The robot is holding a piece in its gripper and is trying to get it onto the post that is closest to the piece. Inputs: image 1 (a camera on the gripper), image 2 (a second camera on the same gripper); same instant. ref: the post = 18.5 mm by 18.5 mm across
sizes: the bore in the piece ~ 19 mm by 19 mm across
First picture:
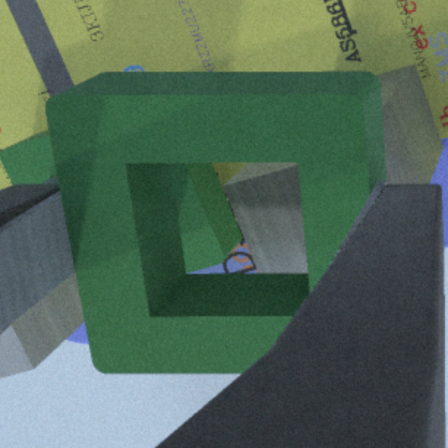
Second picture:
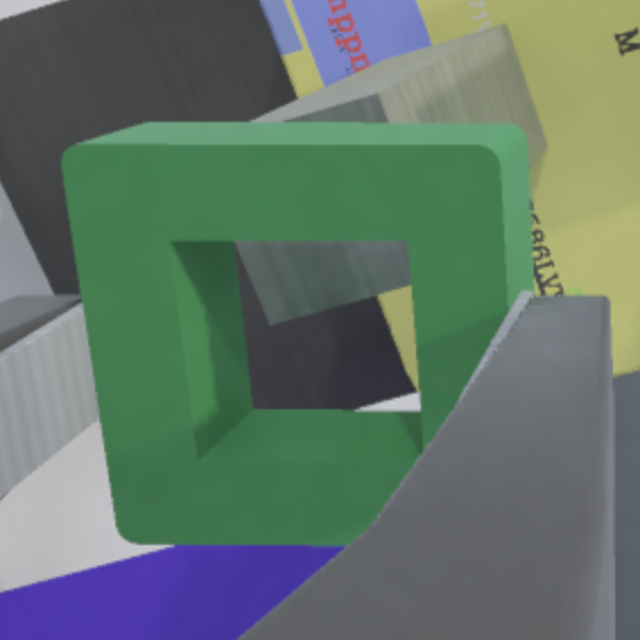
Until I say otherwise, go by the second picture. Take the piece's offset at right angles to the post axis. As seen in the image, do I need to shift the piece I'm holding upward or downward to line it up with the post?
upward

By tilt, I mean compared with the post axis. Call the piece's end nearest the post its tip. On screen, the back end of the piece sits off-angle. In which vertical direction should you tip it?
Down

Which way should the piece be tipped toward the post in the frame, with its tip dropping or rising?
rising

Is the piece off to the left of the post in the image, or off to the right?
It's off to the right.

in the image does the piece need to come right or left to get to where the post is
left

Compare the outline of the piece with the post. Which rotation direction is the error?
Clockwise

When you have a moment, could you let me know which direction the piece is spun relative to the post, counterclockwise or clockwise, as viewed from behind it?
Clockwise
